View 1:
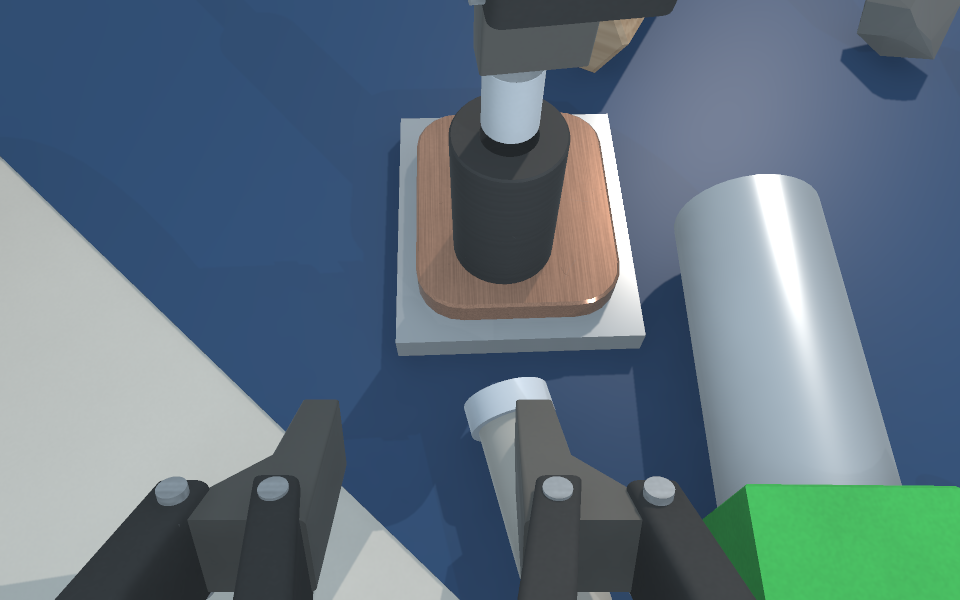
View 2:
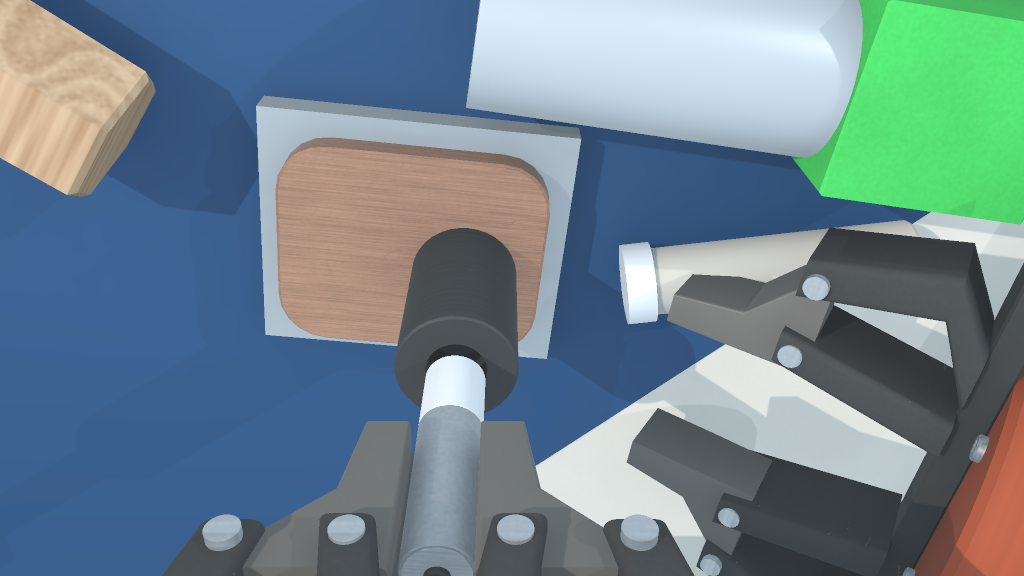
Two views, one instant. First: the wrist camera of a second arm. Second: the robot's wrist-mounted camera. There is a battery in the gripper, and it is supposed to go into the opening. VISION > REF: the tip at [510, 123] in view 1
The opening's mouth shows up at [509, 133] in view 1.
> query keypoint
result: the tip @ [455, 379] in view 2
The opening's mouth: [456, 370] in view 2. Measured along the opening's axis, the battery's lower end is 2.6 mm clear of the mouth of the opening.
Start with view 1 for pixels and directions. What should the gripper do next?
It's lined up and straight, so push it straight in.
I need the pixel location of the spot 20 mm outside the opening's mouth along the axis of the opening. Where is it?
[514, 44]
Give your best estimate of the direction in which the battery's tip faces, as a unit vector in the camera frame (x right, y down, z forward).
[-0.01, 0.50, 0.86]
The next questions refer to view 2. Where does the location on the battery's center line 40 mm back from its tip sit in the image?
[439, 551]
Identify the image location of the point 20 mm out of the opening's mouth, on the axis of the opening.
[450, 443]
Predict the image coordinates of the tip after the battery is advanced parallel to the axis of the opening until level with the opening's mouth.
[456, 370]
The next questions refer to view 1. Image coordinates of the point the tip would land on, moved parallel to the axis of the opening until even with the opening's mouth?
[509, 133]
